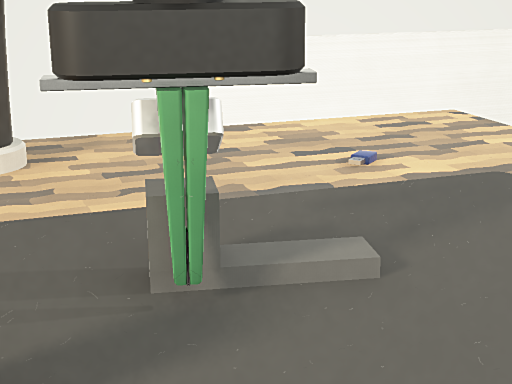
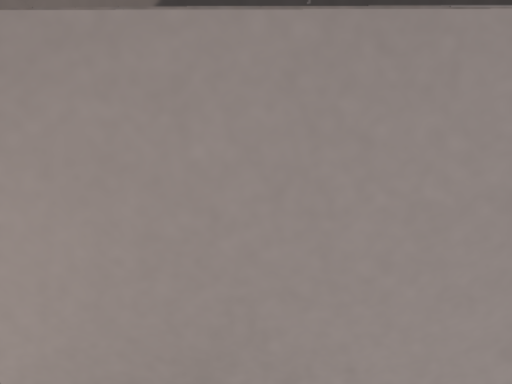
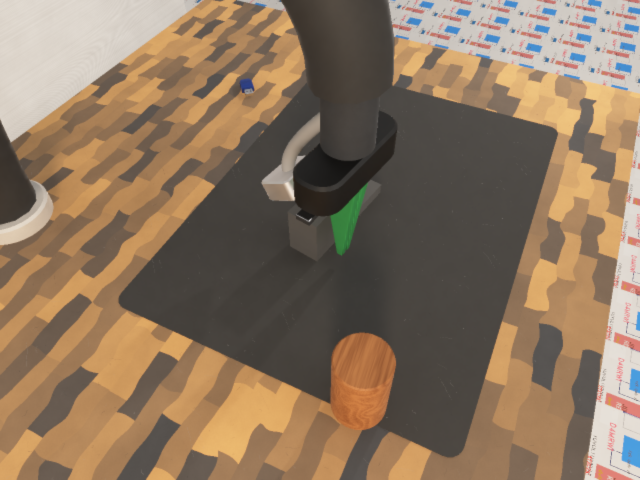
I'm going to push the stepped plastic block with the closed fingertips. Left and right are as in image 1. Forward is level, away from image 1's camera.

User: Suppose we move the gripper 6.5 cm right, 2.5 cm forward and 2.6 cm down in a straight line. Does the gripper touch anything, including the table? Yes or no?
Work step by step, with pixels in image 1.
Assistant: Path of the gripper's tip: (188, 282) to (307, 306)
Height above the table: 1.3 cm to -1.2 cm
After 3.9 cm, a finger hits the table at (252, 293).
Answer: Yes
